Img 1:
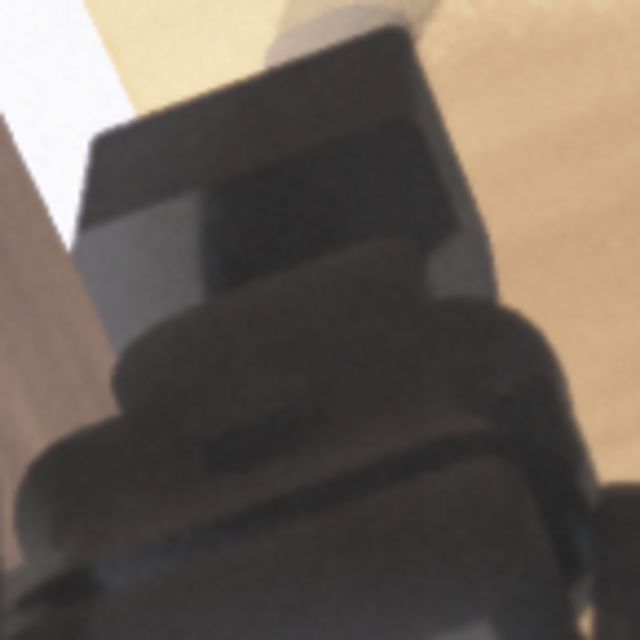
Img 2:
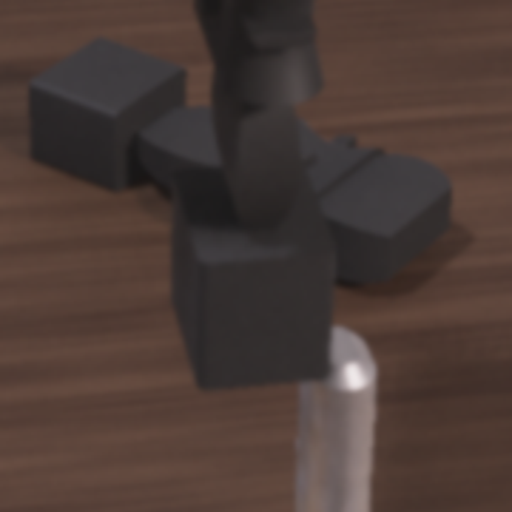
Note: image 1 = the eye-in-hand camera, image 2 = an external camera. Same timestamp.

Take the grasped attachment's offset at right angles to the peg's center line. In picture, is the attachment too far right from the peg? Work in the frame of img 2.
No

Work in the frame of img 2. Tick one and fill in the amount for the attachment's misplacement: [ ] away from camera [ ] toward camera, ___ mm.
Toward camera, 2 mm

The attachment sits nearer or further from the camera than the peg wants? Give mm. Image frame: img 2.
Nearer, 2 mm.

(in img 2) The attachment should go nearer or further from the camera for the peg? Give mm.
Further, 2 mm.

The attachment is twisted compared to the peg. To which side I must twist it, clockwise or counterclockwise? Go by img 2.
Counterclockwise

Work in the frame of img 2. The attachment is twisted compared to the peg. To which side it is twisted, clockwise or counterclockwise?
Clockwise
